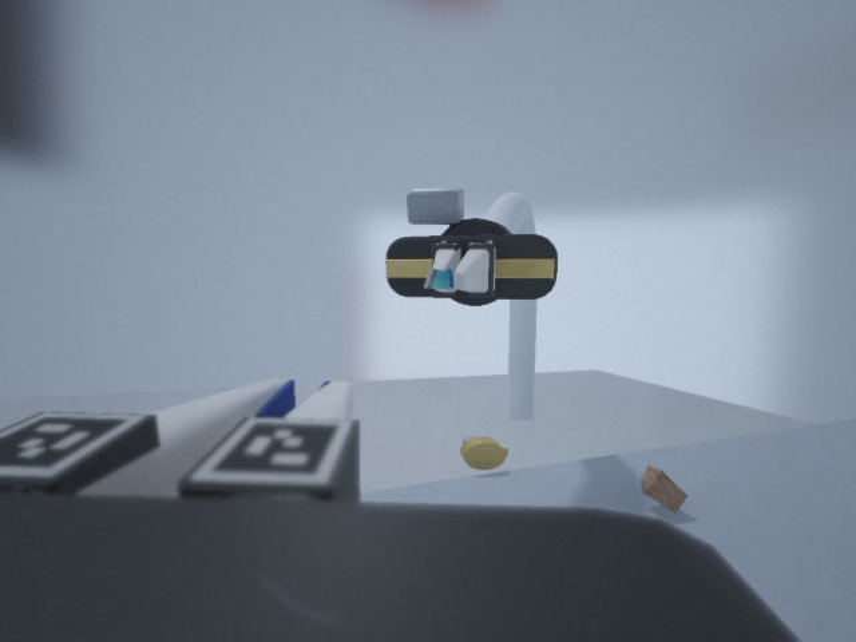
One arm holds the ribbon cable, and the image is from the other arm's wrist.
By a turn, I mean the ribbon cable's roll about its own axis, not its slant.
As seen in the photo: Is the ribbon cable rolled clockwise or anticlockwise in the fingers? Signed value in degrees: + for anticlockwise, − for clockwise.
-19
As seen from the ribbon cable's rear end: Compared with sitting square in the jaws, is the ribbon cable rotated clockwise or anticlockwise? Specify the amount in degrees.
19° anticlockwise
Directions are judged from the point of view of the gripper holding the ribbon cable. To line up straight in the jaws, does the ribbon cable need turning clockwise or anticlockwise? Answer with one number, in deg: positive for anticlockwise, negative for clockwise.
-19
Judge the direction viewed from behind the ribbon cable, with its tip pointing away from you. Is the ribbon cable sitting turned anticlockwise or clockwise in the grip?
anticlockwise
